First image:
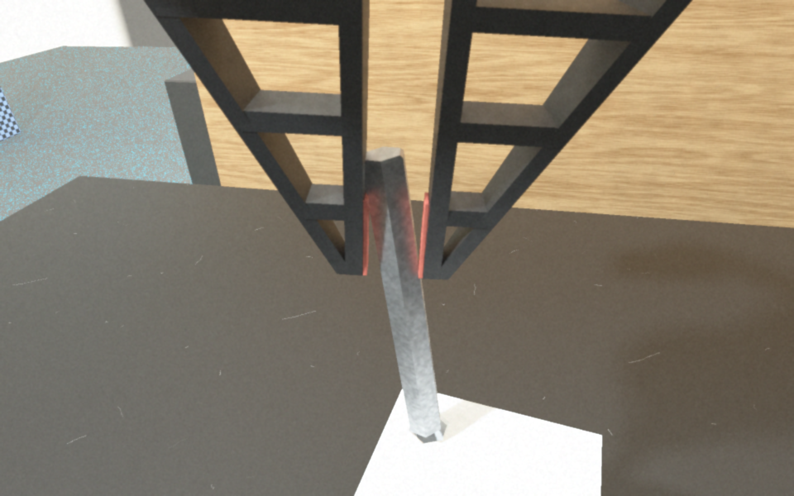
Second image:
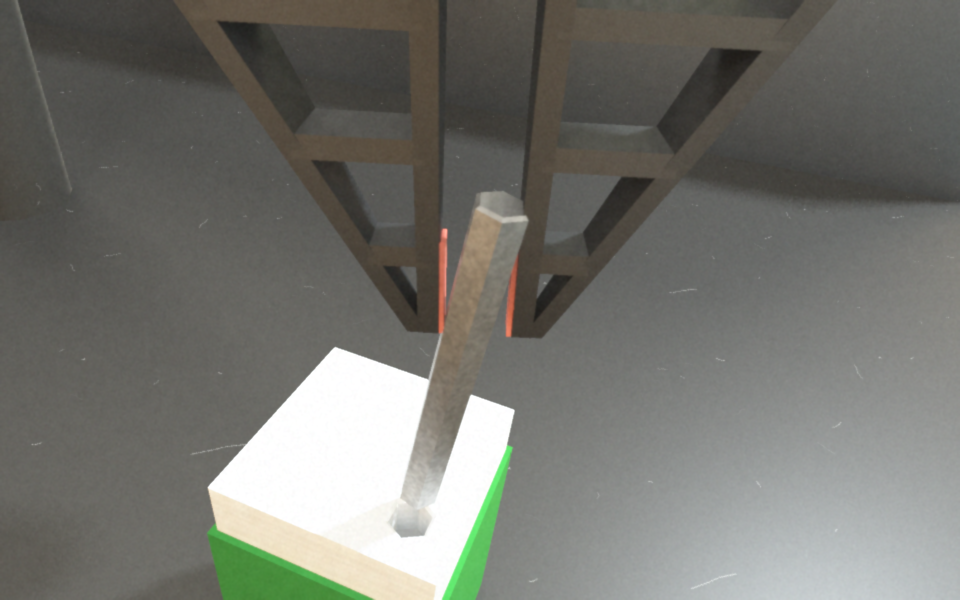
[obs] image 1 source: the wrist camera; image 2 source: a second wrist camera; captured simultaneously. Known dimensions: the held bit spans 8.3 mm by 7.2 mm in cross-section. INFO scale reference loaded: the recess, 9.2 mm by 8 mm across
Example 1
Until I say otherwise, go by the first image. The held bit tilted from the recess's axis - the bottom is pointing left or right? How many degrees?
6° right
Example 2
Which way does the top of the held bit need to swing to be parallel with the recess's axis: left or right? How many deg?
6° right
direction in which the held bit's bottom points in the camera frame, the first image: [0.14, 0.85, 0.50]
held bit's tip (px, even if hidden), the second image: (418, 493)
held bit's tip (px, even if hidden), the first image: (425, 424)
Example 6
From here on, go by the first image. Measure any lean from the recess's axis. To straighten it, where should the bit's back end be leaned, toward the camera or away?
It should be leaned toward the camera.
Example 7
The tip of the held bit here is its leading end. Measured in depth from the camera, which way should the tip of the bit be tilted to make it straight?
Away from the camera
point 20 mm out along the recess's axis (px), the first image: (429, 369)
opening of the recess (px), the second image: (410, 517)
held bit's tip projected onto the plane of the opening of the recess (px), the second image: (417, 506)
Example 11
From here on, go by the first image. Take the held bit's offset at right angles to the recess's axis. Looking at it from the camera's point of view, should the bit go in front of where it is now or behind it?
behind
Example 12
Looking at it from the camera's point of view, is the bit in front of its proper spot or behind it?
front
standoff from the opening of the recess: 4.4 mm
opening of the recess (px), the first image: (429, 426)
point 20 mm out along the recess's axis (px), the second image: (416, 453)
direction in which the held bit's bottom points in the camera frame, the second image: [-0.23, 0.76, 0.61]
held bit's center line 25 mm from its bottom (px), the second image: (441, 412)
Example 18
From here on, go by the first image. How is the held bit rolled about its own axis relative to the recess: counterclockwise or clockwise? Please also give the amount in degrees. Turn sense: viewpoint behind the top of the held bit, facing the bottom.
18° counterclockwise
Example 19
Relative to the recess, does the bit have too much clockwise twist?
No.
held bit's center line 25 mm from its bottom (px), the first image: (412, 345)
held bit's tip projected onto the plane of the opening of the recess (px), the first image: (425, 436)
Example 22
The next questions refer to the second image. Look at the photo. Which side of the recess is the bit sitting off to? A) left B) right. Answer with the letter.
B
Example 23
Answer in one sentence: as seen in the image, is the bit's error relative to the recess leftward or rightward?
Its error is rightward.
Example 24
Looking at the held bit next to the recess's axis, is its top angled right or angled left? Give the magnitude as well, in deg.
6° right
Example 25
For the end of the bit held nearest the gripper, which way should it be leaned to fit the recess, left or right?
left
